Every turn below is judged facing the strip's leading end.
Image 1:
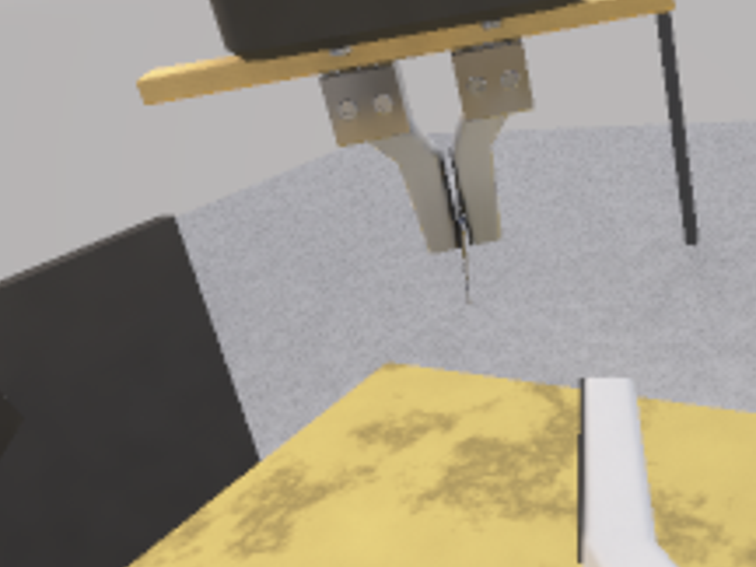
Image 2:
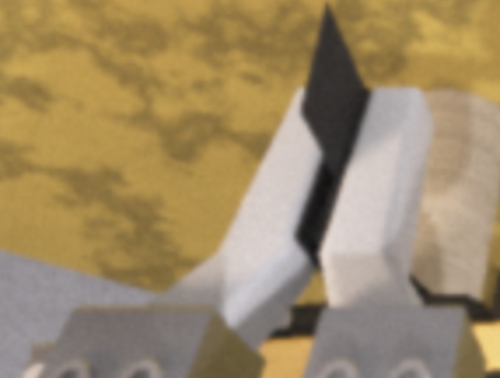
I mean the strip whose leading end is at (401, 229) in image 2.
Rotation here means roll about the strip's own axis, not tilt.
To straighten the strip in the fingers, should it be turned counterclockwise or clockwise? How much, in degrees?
8° counterclockwise

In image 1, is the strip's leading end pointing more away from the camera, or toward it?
Toward
